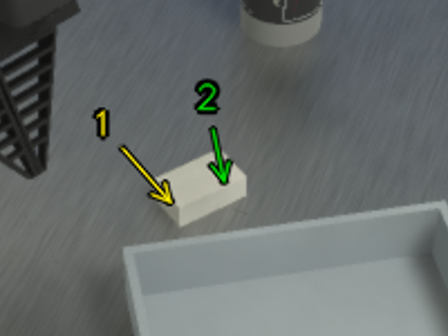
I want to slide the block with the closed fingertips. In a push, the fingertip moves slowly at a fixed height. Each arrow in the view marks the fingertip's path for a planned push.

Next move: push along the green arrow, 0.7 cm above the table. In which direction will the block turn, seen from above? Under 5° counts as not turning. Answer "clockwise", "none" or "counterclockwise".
clockwise
